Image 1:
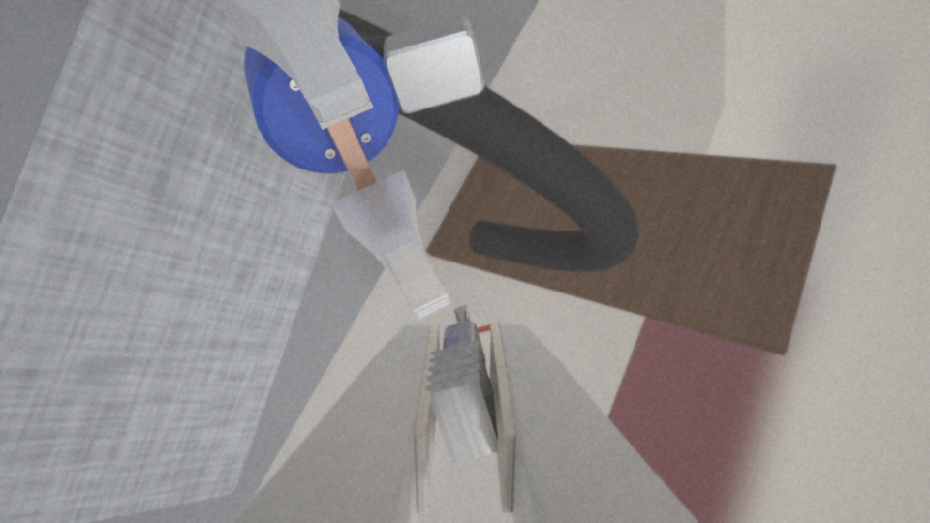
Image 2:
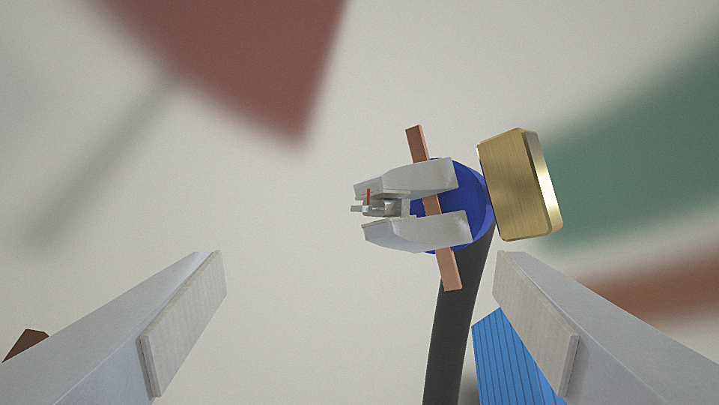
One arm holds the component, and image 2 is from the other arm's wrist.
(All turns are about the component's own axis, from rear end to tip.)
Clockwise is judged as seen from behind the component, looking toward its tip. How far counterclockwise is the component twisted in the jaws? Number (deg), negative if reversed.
16
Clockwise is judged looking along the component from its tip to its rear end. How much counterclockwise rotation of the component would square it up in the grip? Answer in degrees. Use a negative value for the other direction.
16
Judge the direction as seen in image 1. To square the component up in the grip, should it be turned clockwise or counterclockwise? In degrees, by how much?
16° clockwise
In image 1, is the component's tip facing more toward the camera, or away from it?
Away
